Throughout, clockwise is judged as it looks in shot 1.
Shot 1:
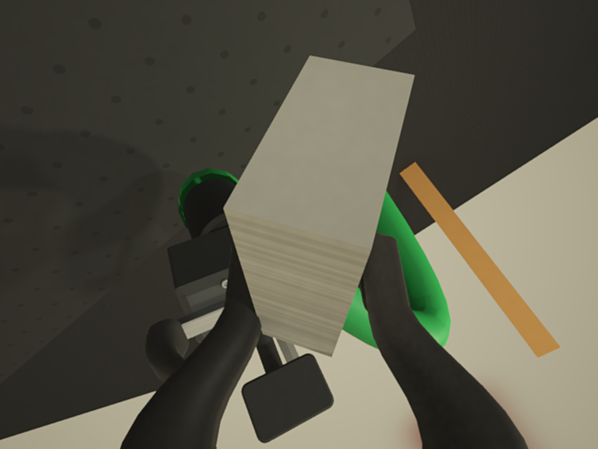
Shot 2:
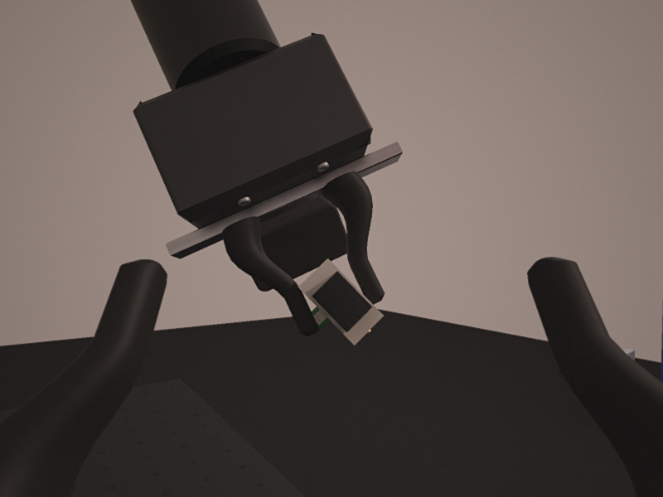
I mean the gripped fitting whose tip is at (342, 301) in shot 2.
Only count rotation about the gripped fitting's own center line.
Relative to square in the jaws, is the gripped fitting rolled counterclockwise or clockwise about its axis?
Clockwise
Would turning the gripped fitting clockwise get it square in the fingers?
No
